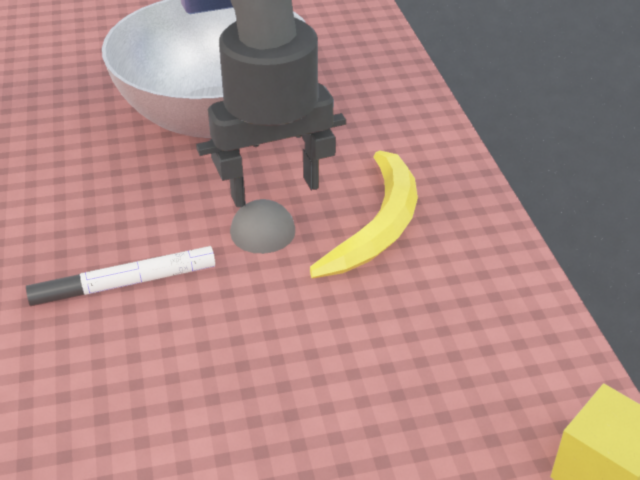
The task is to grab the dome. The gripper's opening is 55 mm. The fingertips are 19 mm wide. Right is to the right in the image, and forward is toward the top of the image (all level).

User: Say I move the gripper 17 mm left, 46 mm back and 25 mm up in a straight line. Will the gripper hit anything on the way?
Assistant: No
